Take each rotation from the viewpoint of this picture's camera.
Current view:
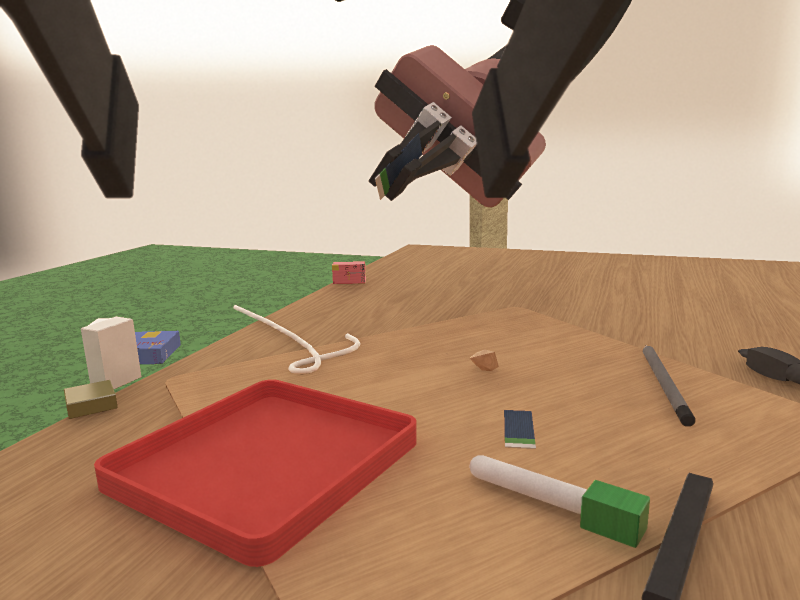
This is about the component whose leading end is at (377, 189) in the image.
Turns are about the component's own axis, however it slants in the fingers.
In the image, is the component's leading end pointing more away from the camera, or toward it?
toward
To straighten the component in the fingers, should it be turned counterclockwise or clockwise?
clockwise
